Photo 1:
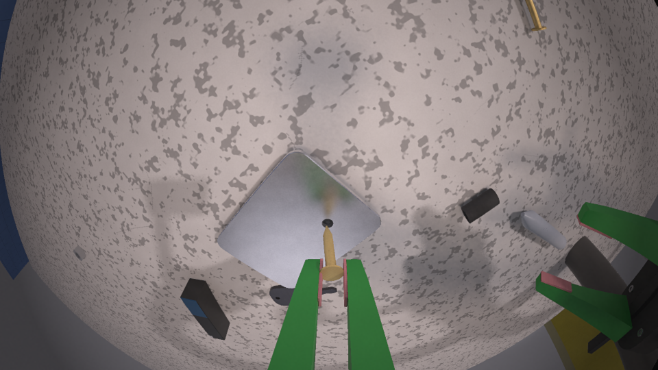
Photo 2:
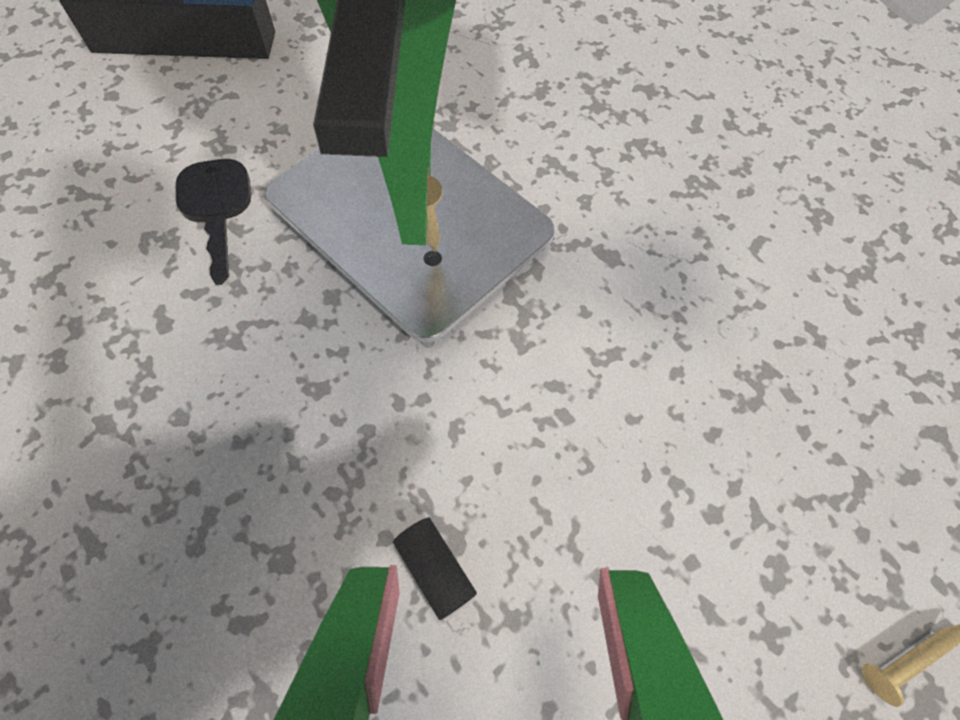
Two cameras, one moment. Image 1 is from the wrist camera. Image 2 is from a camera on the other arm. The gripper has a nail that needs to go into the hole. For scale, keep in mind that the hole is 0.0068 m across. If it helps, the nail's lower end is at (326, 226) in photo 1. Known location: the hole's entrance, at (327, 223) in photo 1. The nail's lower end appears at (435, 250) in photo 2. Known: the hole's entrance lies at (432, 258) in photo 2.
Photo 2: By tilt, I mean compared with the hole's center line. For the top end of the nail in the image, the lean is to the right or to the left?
left
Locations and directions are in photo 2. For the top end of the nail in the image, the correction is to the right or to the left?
right
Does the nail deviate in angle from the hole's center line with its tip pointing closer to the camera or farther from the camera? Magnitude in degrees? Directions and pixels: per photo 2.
4° farther
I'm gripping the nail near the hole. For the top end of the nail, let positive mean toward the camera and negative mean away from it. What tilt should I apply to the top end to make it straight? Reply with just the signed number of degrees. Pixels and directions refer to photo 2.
-4
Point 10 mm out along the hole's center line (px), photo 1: (327, 234)
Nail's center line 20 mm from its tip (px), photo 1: (329, 252)
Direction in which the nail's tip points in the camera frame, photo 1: [-0.06, -0.52, 0.85]
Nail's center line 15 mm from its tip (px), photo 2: (430, 226)
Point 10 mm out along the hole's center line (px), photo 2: (431, 241)
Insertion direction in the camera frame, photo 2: [-0.02, 0.42, 0.91]
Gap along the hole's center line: 3.9 mm
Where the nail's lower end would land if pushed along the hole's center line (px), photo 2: (435, 257)
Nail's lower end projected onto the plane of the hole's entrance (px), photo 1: (326, 222)
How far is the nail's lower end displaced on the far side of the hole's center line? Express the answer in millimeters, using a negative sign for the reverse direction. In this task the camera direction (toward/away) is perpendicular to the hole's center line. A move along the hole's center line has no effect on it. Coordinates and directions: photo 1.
-1.0
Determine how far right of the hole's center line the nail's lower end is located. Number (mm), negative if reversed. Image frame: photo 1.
-0.5
